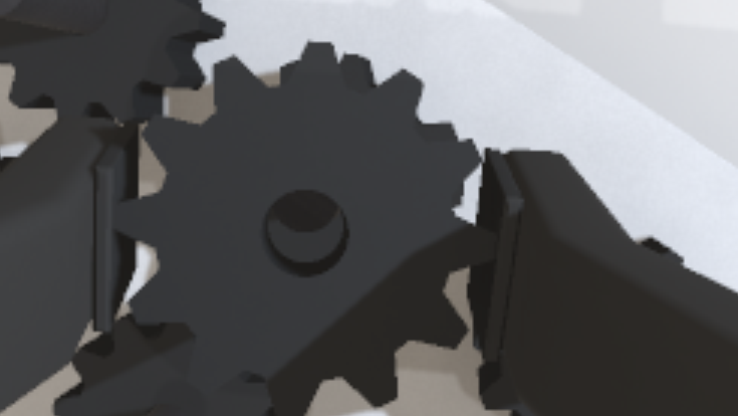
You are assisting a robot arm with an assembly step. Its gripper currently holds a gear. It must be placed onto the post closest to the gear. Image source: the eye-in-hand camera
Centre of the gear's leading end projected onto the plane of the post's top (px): [310, 221]
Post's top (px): [304, 199]
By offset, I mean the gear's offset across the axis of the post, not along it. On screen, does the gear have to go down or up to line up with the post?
Up
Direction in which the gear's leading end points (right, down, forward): [0.01, 0.12, 0.99]
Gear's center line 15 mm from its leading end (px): [305, 230]
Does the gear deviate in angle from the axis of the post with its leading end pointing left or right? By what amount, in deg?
7 degrees left
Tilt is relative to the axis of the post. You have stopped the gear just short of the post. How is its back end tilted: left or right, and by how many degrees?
Right, 7°
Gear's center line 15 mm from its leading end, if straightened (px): [288, 238]
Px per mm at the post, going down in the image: 7.5
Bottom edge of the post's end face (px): [304, 232]
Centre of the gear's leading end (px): [305, 225]
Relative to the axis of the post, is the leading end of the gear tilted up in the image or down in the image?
Down
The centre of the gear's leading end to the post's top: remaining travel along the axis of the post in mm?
Unclear from nearly end-on: about 0 to 10 mm. A side view would settle it.
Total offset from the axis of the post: 3.0 mm
